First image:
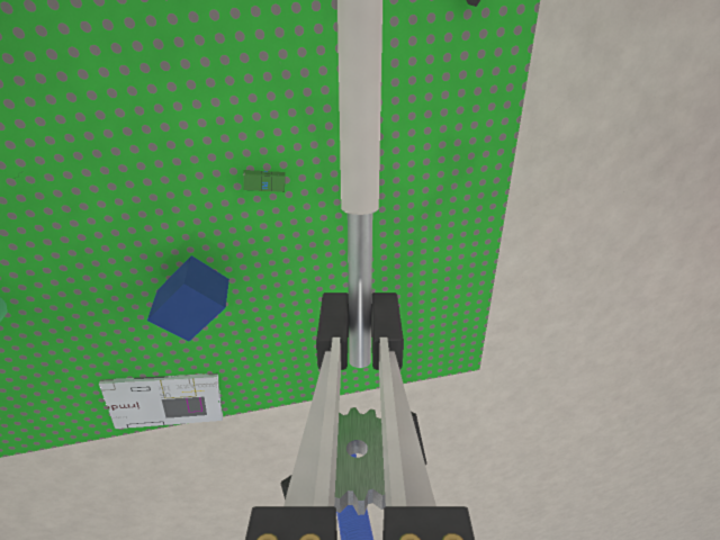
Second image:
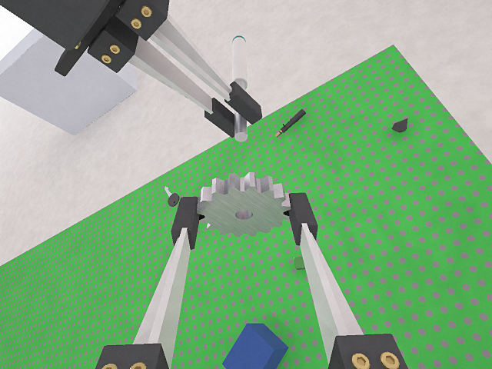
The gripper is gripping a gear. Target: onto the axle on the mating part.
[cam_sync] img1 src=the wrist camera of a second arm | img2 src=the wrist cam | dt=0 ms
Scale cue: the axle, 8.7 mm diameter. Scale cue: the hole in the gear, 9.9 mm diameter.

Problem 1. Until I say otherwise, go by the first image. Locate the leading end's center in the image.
(356,448)
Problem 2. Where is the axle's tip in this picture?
(360,361)
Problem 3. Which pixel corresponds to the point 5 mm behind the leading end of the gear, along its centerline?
(356,456)
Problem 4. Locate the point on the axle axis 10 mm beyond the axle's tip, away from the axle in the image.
(360,380)
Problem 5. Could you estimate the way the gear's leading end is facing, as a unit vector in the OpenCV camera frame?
[0.01, -0.90, -0.44]
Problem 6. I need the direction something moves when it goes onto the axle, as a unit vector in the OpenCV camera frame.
[0.00, -0.91, -0.42]
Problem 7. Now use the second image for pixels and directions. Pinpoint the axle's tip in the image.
(241,137)
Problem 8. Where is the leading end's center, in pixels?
(243,201)
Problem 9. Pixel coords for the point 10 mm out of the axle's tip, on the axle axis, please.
(241,147)
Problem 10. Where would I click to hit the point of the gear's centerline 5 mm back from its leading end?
(243,208)
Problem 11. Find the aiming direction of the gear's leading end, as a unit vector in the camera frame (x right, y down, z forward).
[-0.03, -0.79, 0.62]
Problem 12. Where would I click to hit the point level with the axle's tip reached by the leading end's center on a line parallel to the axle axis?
(242,140)
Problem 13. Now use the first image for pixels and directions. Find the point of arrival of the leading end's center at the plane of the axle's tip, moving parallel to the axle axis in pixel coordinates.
(356,356)
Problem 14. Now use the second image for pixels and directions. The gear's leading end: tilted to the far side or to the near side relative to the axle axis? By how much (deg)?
near side, 1.0°
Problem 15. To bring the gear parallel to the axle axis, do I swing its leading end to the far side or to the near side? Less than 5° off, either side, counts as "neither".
neither
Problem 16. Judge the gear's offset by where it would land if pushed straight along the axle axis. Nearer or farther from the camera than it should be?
farther
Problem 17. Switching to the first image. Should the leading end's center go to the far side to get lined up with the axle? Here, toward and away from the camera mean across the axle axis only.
no
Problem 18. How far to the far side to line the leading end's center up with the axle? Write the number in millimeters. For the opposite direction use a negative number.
-2.8
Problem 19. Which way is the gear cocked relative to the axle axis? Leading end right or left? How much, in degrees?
right, 0.3°
